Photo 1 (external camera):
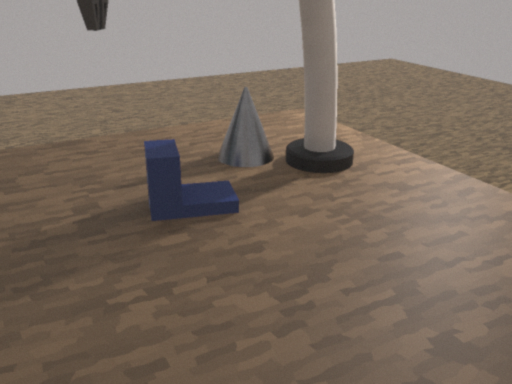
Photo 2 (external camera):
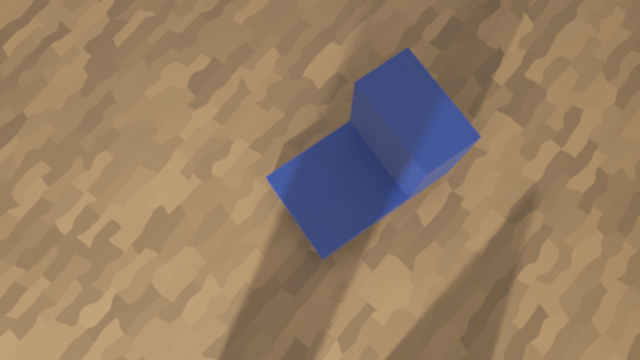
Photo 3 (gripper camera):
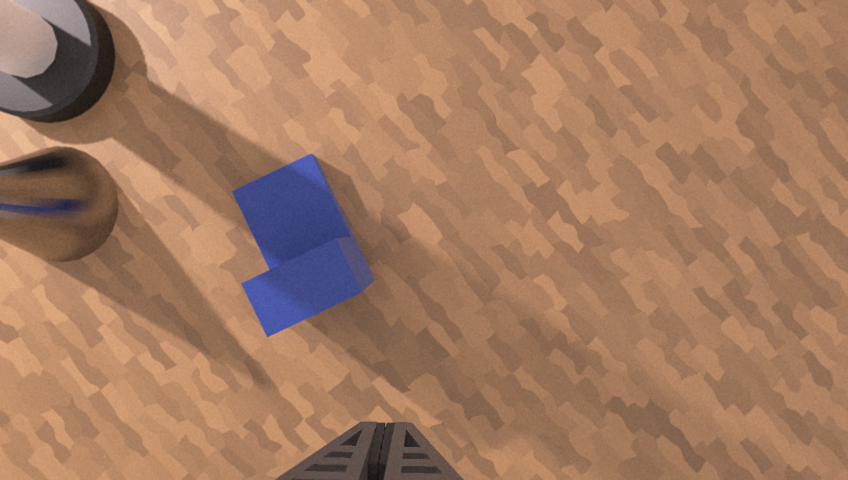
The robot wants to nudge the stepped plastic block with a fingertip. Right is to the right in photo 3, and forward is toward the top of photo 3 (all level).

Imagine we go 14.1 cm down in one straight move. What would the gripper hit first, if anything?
Nothing
